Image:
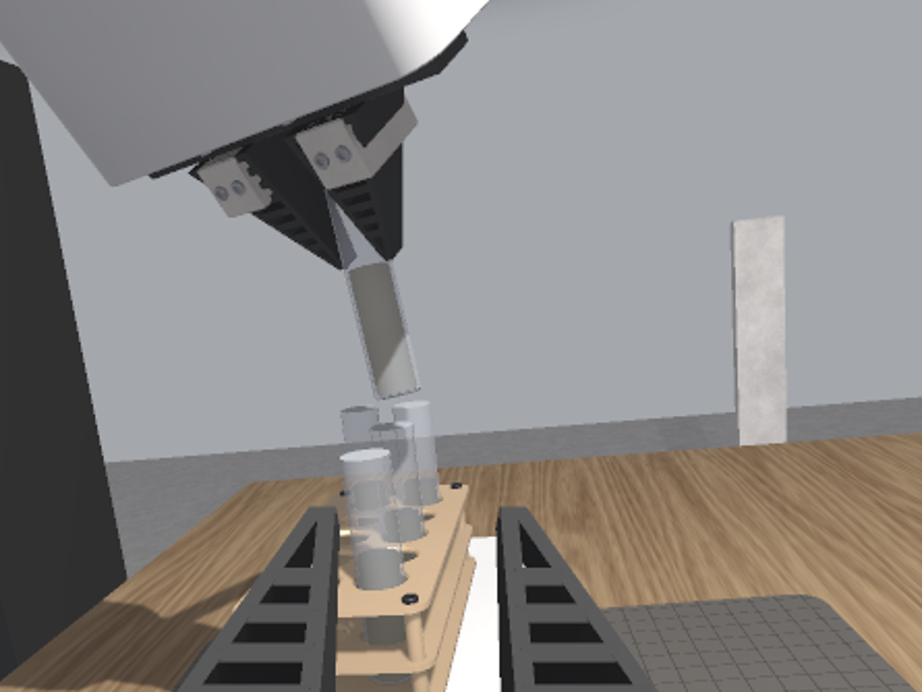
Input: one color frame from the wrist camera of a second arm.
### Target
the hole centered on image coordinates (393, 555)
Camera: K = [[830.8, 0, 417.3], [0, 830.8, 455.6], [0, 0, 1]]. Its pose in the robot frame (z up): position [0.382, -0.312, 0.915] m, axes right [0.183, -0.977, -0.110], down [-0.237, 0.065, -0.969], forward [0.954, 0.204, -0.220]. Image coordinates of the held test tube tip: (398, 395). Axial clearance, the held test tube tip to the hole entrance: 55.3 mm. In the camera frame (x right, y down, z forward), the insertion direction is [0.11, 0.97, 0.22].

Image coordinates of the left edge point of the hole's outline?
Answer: (369, 558)
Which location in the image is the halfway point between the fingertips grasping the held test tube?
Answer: (370, 258)
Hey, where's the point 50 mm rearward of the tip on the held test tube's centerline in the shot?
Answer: (361, 239)
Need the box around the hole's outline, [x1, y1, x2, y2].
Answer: [369, 547, 417, 564]
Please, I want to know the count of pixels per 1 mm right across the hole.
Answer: 2.9
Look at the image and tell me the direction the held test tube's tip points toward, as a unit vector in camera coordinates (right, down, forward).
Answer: [0.23, 0.97, 0.12]
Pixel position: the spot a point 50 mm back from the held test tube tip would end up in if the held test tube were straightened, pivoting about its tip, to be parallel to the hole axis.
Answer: (379, 235)
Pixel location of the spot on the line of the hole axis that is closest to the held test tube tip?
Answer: (373, 395)
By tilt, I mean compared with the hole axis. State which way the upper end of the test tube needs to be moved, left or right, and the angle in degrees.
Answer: Right, 7 degrees
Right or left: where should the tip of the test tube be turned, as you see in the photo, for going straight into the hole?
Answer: left
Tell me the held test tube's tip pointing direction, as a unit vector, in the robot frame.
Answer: [-0.07, -0.14, -0.99]
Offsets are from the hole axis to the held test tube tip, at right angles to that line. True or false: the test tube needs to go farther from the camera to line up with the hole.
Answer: True
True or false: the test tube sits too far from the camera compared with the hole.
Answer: False
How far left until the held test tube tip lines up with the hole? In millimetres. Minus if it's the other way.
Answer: 8.0
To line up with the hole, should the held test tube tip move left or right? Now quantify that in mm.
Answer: left, 8.0 mm
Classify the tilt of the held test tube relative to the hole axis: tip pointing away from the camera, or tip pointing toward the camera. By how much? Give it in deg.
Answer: toward, 6 deg
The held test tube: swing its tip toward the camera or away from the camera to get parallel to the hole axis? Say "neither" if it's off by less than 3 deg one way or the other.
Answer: away
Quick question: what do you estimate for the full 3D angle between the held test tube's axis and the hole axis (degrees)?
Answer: 9 deg
